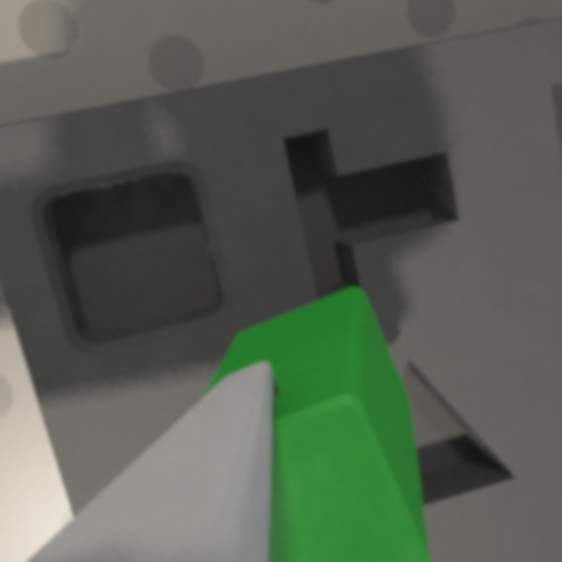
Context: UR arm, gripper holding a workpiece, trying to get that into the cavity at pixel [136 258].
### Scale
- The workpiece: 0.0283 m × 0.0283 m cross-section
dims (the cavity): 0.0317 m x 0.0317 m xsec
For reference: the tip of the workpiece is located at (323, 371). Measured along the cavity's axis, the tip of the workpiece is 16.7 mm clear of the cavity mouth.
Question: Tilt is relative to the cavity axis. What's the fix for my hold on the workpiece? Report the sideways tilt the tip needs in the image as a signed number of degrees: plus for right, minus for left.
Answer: -15°
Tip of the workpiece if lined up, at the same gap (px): (135, 265)
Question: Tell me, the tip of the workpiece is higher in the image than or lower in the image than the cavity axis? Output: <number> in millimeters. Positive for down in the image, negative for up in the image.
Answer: 22
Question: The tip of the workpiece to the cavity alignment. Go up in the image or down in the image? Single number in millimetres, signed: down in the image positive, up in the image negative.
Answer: -22
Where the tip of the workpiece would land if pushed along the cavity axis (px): (308, 356)
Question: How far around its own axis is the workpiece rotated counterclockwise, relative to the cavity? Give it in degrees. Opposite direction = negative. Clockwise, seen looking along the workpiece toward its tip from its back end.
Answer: 11
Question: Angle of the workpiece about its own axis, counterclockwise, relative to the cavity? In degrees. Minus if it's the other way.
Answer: 11
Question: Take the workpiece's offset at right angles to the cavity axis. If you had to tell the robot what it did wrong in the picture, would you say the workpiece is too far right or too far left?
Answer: I'd say it's too far right.
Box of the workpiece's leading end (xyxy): [238, 288, 407, 448]
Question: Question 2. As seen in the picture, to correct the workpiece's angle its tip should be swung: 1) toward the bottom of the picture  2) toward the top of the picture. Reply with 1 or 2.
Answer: 1
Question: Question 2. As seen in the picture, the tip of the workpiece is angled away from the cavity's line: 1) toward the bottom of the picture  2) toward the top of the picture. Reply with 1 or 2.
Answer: 2
